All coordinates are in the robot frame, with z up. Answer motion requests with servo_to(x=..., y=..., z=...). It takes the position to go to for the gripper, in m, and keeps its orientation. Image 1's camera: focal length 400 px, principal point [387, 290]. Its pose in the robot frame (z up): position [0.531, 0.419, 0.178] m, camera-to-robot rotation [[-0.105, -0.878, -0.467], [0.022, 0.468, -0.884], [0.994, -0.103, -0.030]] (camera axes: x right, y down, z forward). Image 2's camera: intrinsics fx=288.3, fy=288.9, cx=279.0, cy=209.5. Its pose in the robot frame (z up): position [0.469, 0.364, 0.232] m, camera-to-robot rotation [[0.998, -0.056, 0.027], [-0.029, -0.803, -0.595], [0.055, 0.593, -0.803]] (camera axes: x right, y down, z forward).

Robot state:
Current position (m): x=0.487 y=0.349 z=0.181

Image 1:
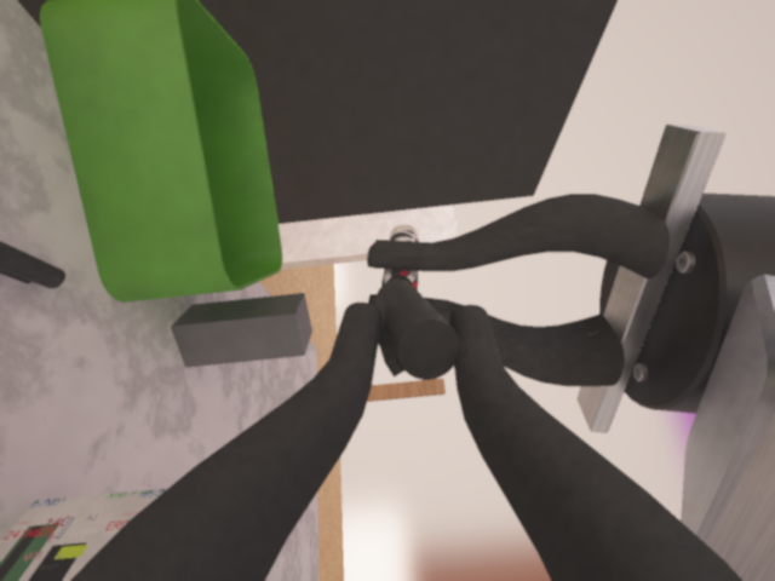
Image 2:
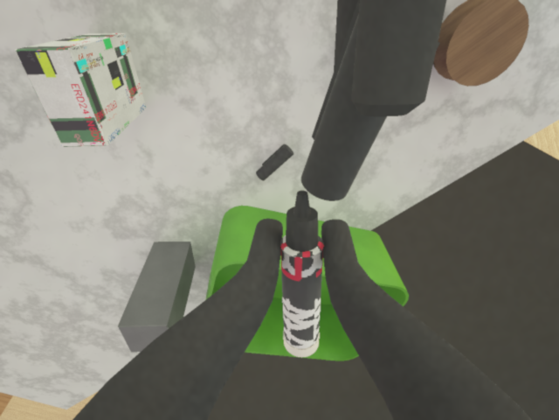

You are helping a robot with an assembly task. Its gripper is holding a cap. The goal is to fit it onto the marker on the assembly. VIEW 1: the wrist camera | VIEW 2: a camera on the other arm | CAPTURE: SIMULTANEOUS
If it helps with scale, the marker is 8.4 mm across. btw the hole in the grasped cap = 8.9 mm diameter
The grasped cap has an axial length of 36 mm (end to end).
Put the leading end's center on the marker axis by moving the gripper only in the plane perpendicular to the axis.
servo_to(x=0.482, y=0.349, z=0.180)
